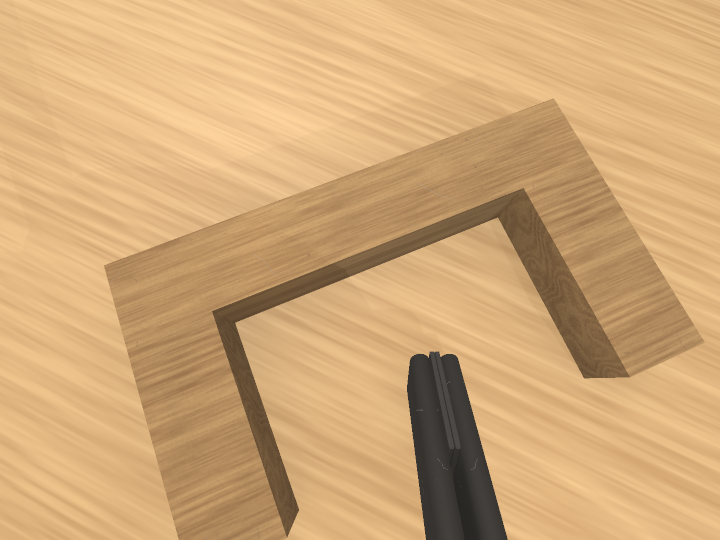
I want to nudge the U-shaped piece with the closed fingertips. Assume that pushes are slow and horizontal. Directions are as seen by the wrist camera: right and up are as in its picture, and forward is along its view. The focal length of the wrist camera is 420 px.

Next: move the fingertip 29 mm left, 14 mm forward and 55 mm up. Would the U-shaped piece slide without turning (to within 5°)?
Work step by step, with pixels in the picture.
The push goes from [431, 371] to [340, 199].
In the picture, it goes mostly up.
The center of mass is at [381, 278].
The push's line passes through the center of mass.
Pushing up, through the center of mass, slides it with almost no turn.
Answer: Yes
